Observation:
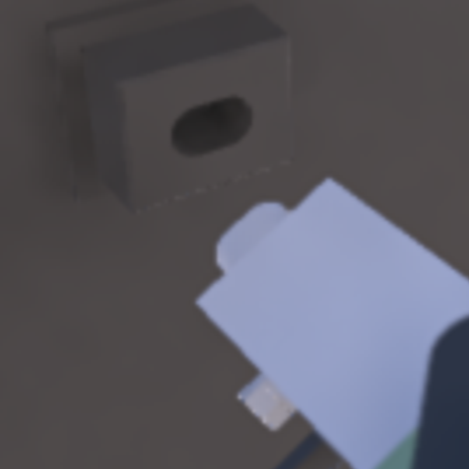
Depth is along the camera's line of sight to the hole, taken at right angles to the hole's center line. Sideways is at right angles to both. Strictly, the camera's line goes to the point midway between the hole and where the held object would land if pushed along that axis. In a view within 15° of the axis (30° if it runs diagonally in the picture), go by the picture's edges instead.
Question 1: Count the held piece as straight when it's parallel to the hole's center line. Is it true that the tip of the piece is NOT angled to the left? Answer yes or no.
no
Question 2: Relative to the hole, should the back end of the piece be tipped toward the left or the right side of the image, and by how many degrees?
Toward the left side, 3.1 degrees
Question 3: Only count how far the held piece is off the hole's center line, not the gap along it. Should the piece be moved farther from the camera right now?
No
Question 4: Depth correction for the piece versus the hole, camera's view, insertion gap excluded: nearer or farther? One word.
nearer
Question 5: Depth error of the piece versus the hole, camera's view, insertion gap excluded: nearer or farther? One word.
farther
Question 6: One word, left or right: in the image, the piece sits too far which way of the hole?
left
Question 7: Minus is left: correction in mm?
4.0 mm
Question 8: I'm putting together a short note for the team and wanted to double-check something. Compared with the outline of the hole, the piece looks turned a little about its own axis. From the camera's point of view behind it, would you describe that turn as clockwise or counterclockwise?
Counterclockwise
